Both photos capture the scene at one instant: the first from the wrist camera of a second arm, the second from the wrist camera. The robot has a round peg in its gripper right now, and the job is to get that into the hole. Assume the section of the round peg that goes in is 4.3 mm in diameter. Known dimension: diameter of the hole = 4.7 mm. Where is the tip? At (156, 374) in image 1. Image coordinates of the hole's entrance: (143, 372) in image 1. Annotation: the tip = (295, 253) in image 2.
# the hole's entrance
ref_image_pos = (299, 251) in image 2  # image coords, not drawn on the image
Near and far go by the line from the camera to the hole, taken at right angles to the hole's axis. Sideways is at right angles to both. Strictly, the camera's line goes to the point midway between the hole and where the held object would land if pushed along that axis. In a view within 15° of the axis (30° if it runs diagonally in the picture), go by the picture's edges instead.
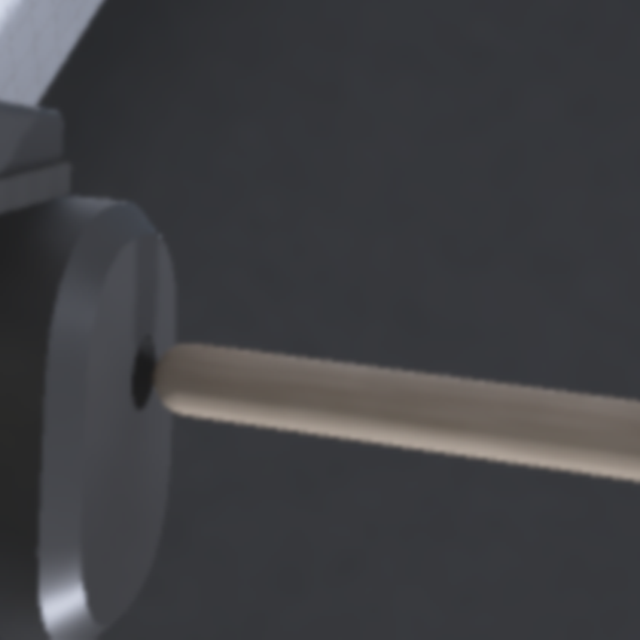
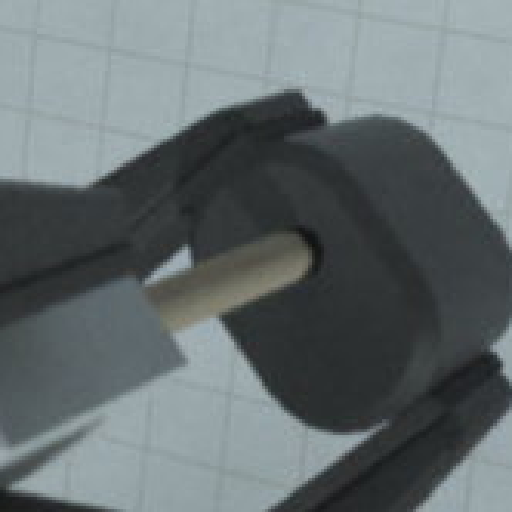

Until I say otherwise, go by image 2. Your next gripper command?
It's lined up and straight, so guide it straight in.
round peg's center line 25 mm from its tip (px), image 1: (556, 429)
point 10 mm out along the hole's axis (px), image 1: (295, 393)
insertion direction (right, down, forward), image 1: [-0.94, -0.03, 0.35]
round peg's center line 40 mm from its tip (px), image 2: (60, 349)
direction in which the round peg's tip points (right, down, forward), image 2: [0.47, 0.03, 0.88]
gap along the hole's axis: 0.9 mm
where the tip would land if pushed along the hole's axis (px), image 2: (299, 251)
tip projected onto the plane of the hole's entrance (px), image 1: (143, 372)
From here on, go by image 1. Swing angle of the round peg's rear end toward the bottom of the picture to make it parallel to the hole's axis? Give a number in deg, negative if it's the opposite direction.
0
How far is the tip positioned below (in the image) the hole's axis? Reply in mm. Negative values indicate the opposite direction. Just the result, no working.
0.0
